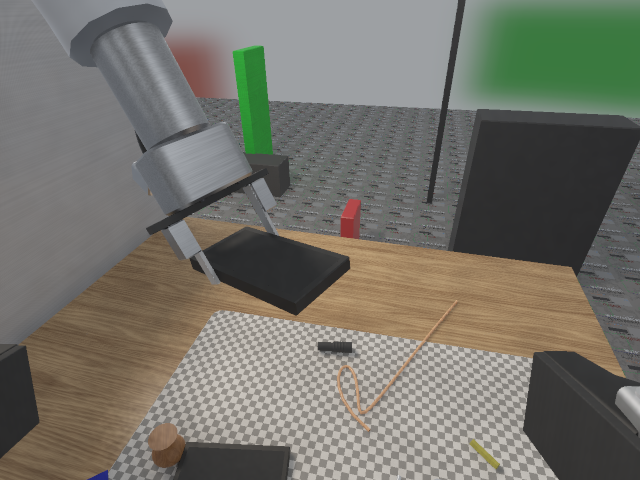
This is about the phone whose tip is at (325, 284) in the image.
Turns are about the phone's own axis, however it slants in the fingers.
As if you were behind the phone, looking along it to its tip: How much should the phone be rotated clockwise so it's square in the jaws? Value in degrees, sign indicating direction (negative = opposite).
4.1

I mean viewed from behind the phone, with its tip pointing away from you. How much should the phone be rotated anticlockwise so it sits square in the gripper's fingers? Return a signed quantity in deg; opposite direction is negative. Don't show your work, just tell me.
-4.1

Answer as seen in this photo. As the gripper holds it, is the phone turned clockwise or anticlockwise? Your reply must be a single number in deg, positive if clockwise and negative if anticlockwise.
4.1

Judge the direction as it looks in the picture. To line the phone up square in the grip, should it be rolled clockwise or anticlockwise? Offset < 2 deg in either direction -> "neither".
Anticlockwise
